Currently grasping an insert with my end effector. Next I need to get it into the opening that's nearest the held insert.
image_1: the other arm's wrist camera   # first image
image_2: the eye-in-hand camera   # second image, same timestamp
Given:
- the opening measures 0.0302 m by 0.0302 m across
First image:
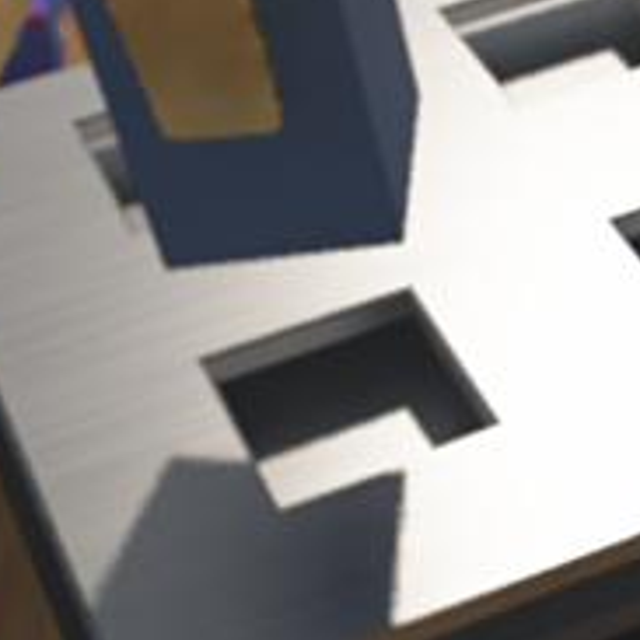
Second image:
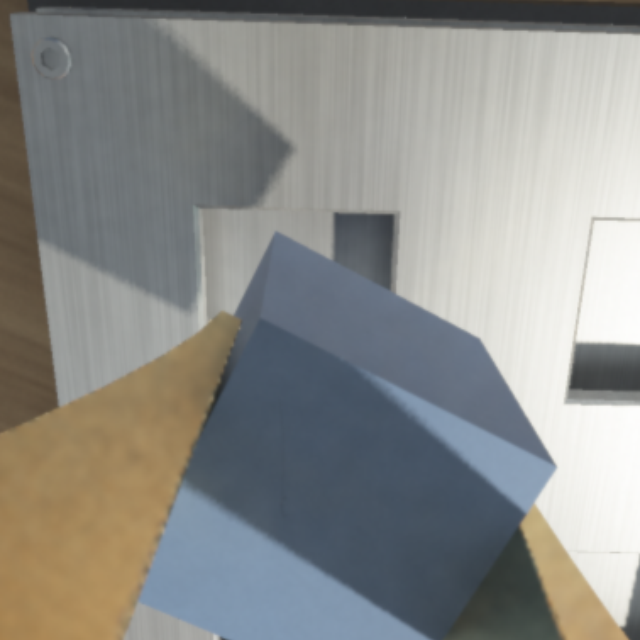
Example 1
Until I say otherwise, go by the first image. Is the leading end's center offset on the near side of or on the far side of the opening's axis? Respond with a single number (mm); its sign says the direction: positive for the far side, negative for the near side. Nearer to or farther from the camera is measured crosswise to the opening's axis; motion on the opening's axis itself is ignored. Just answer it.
5.1
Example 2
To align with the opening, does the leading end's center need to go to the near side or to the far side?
Near side
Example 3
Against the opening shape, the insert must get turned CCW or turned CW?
CCW
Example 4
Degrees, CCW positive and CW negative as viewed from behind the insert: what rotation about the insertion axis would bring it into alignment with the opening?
26.5°
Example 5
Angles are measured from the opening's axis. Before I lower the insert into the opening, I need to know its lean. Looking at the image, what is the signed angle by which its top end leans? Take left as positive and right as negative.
5.8°
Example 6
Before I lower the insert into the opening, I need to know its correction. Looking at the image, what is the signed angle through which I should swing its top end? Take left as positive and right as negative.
-5.8°
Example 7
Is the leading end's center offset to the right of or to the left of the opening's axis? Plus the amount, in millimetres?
2.0 mm left
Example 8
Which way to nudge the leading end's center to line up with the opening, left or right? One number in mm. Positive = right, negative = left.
2.0
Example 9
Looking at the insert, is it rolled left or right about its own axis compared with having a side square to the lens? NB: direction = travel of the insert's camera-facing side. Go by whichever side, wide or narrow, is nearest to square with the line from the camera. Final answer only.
Left
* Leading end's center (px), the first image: x=297, y=180
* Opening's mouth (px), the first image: x=347, y=390
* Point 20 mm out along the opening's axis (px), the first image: x=329, y=275
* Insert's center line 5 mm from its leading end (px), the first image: x=287, y=149
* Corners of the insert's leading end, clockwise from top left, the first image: x=198, y=121, x=421, y=95, x=405, y=245, x=164, y=271
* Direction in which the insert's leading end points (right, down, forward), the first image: [0.17, 0.74, 0.66]
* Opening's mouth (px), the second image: x=296, y=307
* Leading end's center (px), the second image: x=326, y=384
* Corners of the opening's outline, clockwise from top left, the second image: x=197, y=209, x=395, y=215, x=385, y=395, x=206, y=390
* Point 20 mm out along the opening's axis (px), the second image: x=289, y=354
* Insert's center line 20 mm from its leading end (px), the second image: x=329, y=441
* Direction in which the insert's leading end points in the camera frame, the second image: [-0.04, -0.39, 0.92]
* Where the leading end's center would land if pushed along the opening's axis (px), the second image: x=330, y=304
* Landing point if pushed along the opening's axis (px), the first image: x=328, y=367
